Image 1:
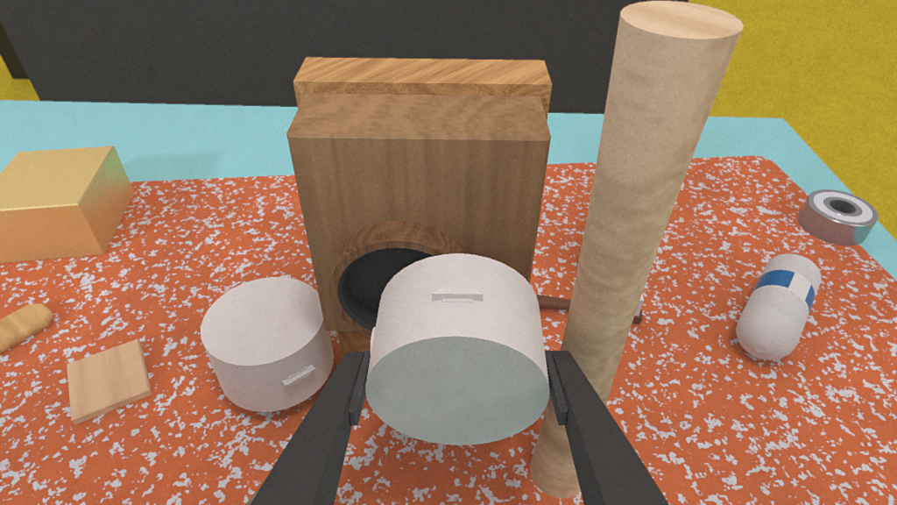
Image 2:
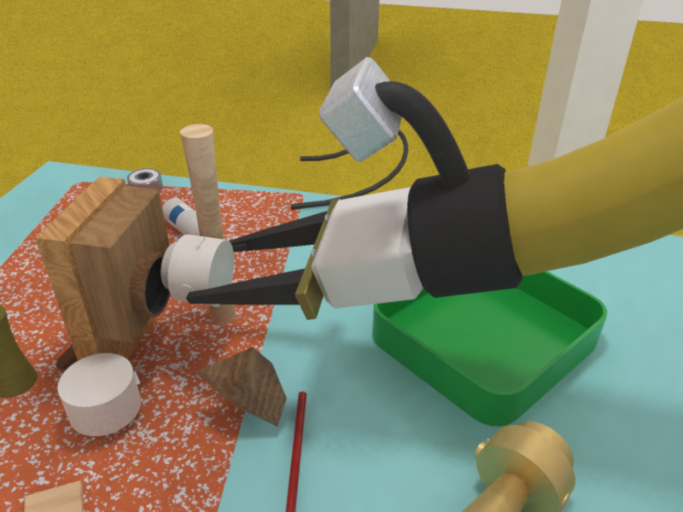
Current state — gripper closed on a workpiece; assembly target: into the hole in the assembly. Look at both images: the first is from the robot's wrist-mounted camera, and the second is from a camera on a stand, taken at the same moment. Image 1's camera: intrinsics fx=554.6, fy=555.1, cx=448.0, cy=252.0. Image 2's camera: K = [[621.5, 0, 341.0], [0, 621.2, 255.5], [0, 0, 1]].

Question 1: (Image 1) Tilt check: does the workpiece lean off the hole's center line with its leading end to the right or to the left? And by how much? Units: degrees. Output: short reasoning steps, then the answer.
Leading end at (459, 292)
30 mm back along its center line: (457, 385)
If it were straight, that would be at (460, 385)
The difference has a component of 3.1 px to the left
At about 4.38 px/mm, that's 3.1 / 4.38 = 0.7 mm
Its tail end leans asin(0.7 / 30) = 1° that way, so its leading end points to the right
So: Right, 1°
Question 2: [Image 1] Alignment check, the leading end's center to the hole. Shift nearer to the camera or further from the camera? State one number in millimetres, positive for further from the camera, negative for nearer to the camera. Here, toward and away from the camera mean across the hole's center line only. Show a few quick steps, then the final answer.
Image 1: leading end at (459, 292), hole at (400, 295)
Image 2: leading end at (171, 265), hole at (158, 285)
Let g be the gap along the axis, d the offset away from image 1's camera, and s the offset to the right in image 1
s ≈ 16.0 mm
In image 1 it looks -2.3 mm out along the axis: 0.71 g + 0.71 d - 0.05 s = -2.3
In image 2 it looks -13.0 mm across the axis (down is positive): 0.78 d - 0.63 s = -13.0
Solving: g = 1.6 mm, d = -3.7 mm
So: 3.7
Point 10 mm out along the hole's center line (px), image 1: (397, 322)
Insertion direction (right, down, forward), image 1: [0.01, -0.65, 0.76]
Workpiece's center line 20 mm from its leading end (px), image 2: (202, 270)
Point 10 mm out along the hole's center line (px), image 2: (174, 287)
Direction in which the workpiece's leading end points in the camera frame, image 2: [-0.98, -0.14, 0.17]
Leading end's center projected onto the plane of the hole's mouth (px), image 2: (169, 265)
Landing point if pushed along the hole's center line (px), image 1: (459, 288)
